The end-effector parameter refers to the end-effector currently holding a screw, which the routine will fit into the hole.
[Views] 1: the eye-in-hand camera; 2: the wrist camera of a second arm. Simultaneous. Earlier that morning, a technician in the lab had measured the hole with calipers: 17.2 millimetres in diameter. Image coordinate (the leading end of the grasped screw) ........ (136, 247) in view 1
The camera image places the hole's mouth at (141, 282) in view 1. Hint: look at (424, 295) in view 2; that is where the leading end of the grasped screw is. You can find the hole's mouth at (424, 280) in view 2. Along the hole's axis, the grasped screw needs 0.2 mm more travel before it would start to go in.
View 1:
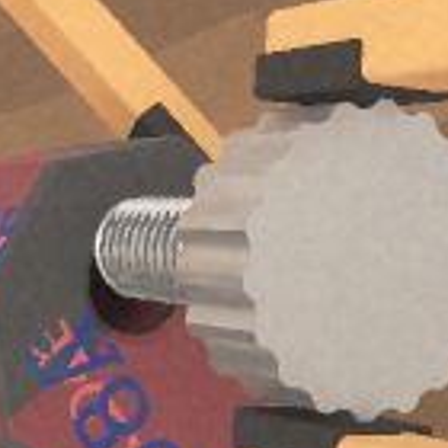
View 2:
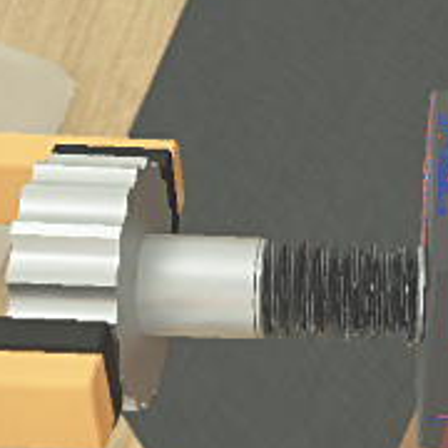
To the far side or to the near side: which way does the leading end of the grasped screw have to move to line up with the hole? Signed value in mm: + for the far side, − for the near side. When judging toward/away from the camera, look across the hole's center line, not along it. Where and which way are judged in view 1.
1.5
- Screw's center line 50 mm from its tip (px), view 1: (339, 258)
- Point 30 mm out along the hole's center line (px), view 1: (251, 293)
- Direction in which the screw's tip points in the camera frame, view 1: [-0.45, -0.06, 0.89]
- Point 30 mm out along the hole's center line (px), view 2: (235, 273)
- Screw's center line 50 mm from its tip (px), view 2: (97, 282)
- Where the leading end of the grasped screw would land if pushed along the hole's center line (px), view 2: (425, 295)
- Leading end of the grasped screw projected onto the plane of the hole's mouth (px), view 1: (135, 247)
